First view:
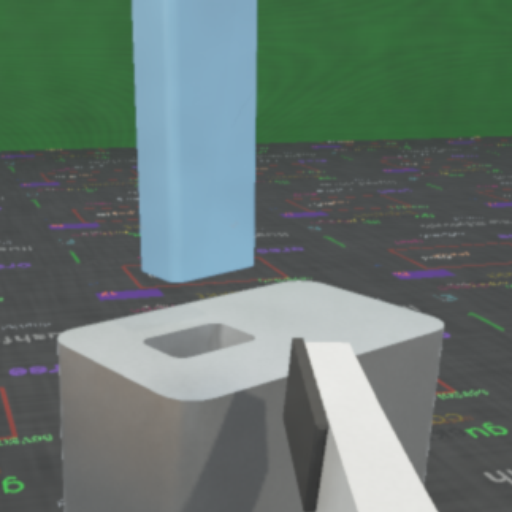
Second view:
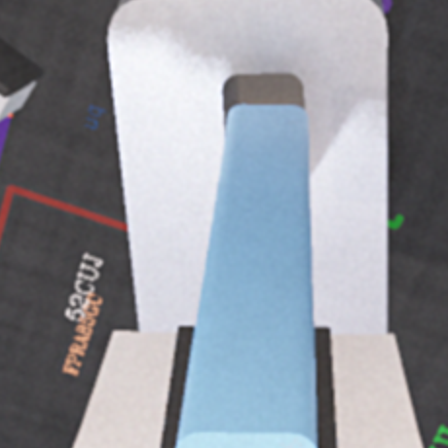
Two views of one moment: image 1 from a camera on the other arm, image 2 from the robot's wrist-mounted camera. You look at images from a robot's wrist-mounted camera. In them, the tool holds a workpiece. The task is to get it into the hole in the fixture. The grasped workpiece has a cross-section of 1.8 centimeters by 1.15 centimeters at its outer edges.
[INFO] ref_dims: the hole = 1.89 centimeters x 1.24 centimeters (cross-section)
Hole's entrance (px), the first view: (199, 339)
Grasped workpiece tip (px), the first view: (198, 266)
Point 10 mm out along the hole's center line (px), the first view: (200, 286)
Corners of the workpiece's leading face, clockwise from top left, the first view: (137, 269), (218, 251), (258, 264), (175, 283)
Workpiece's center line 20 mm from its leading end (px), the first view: (196, 150)
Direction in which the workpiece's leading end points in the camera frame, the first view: [0.03, 0.92, 0.39]
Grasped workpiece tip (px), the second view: (267, 166)
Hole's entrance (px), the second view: (264, 134)
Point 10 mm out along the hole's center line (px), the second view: (263, 158)
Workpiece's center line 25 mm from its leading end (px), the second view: (264, 232)
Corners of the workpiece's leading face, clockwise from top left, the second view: (227, 104), (309, 105), (306, 225), (228, 224)
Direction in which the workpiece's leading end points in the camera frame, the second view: [-0.01, -0.49, 0.87]
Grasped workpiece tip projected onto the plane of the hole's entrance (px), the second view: (269, 134)
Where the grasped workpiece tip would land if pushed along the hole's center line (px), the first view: (196, 338)
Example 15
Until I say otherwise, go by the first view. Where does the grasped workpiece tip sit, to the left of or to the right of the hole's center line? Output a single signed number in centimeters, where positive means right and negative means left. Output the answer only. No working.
-0.05
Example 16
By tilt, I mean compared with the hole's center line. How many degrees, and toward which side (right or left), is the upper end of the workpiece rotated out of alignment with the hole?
2° to the left
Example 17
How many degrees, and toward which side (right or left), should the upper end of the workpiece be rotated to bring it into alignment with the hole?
2° to the right
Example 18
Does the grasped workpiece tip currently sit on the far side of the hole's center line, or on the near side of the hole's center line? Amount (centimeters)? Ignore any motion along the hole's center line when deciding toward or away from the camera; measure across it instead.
0.06 cm to the far side
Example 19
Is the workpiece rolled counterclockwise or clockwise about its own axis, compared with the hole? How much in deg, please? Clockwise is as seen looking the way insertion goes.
3 deg clockwise
